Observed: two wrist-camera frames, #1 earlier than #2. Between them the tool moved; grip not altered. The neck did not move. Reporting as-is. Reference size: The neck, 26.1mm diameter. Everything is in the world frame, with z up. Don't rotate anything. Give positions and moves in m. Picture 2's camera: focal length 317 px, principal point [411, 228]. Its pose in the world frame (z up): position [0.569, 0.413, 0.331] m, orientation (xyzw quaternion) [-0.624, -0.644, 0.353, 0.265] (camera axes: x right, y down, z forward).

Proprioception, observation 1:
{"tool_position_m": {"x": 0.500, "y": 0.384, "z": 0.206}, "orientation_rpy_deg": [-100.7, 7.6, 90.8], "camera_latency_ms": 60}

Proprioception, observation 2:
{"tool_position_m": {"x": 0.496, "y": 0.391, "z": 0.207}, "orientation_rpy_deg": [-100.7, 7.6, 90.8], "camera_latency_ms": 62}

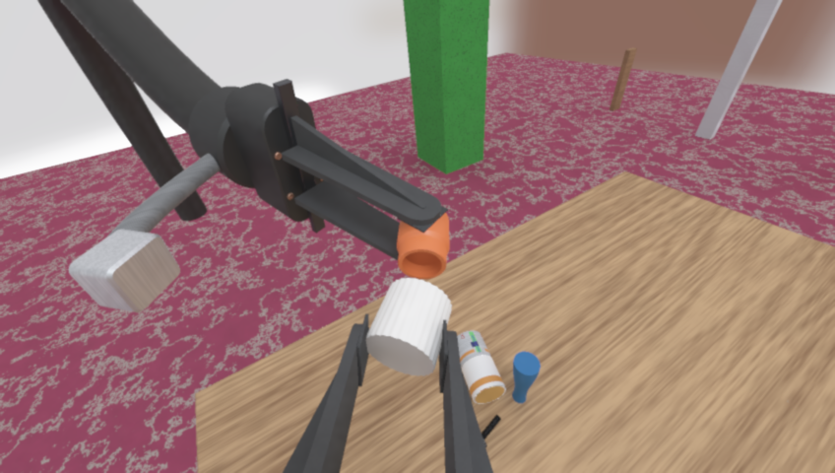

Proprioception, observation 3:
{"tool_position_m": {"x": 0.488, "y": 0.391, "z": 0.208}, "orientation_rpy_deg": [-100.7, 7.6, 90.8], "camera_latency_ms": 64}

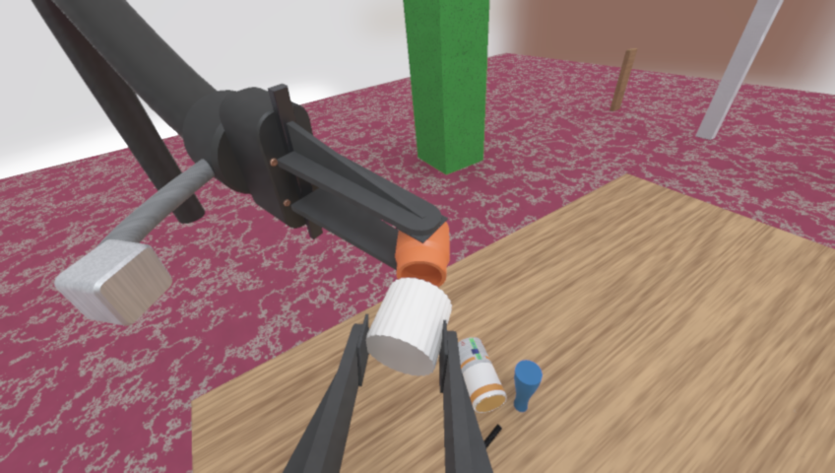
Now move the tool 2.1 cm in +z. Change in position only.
{"x": 0.000, "y": 0.000, "z": 0.021}
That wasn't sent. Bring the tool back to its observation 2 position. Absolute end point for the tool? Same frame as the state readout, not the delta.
{"x": 0.496, "y": 0.391, "z": 0.207}
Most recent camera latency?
64 ms
